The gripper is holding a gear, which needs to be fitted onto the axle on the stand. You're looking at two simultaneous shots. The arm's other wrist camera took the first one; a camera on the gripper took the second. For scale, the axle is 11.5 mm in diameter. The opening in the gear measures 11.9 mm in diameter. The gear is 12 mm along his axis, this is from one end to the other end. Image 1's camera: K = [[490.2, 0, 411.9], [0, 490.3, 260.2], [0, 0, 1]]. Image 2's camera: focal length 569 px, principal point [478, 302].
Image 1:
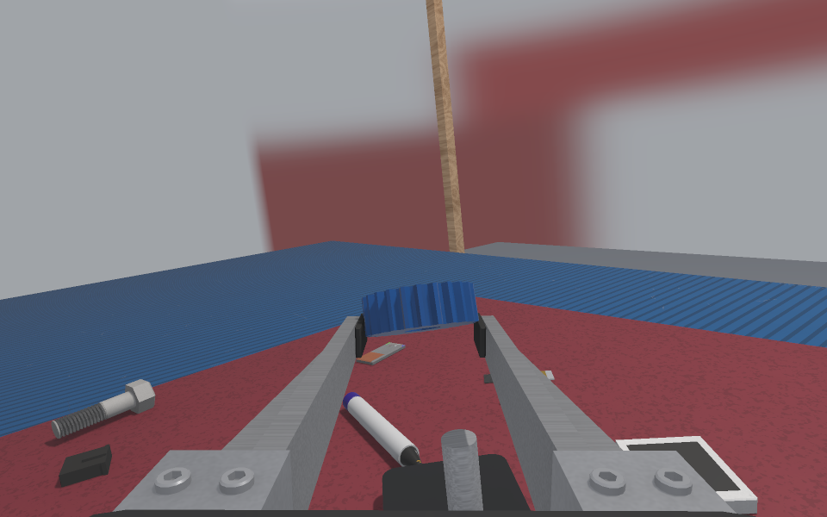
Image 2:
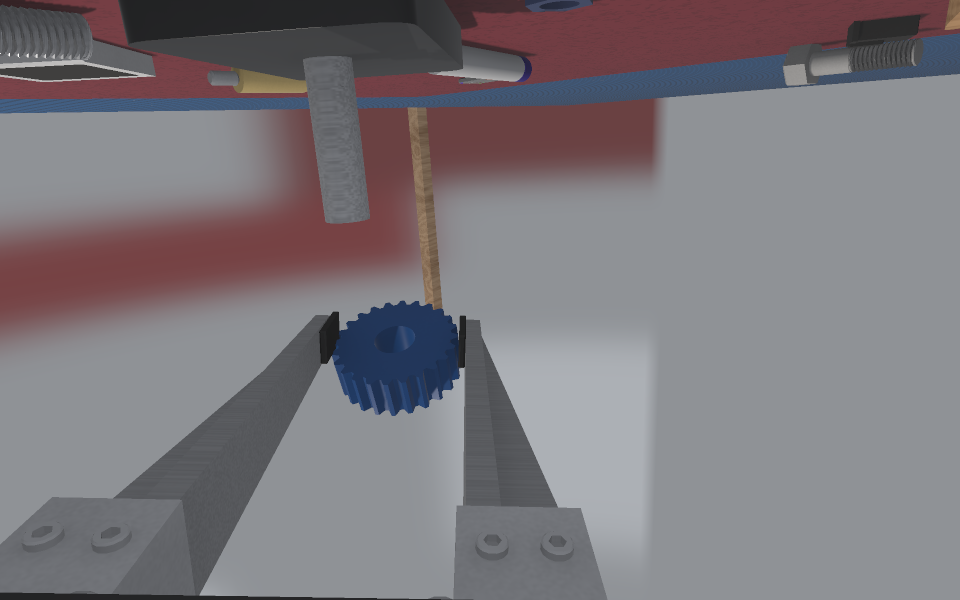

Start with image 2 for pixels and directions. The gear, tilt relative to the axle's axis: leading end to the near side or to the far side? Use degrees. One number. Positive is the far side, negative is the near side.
-20
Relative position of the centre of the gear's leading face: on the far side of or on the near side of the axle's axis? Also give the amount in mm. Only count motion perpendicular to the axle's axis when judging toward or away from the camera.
3.5 mm to the far side
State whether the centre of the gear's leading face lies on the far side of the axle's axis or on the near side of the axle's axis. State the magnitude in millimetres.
3.5 mm to the far side
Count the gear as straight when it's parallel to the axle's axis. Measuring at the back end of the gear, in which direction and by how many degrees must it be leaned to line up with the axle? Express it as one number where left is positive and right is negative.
+6°
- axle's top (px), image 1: [458, 438]
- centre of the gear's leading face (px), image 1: [422, 329]
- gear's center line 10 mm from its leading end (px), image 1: [418, 298]
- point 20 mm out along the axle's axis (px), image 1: [452, 380]
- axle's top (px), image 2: [348, 219]
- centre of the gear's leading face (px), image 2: [394, 339]
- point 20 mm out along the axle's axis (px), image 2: [357, 292]
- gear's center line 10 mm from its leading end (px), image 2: [400, 364]
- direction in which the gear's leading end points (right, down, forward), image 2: [-0.09, -0.79, -0.61]
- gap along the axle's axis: 36.0 mm
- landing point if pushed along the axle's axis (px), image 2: [381, 214]
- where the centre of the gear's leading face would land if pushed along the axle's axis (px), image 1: [433, 432]
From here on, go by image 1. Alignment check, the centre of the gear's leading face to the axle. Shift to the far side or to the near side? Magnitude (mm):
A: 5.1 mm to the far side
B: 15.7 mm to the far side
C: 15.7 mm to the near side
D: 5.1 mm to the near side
D
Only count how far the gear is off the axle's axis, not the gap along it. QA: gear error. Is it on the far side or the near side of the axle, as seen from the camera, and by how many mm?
Far side, 5.1 mm
